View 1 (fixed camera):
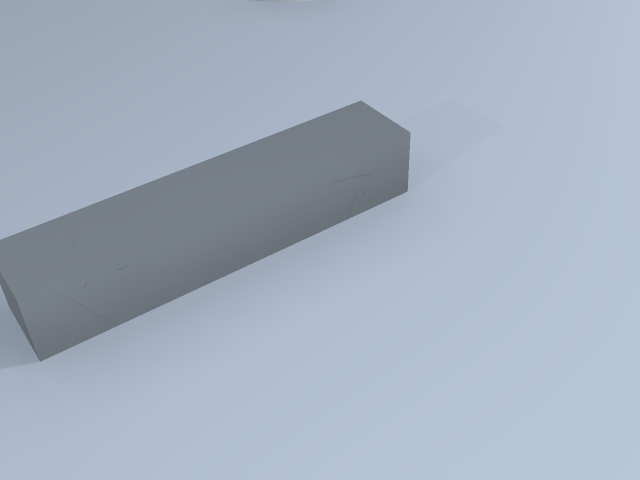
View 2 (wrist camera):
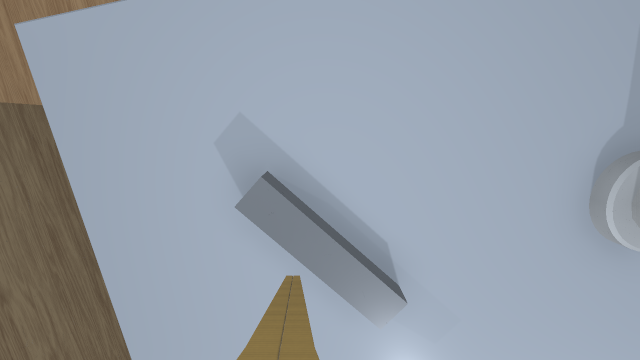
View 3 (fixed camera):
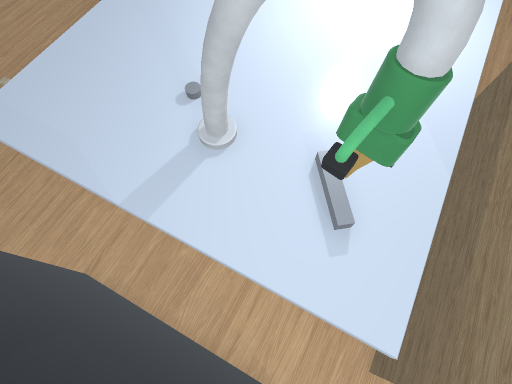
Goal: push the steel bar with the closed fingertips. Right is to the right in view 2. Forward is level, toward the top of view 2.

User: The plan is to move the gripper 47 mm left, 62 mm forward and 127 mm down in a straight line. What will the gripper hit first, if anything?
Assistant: Nothing
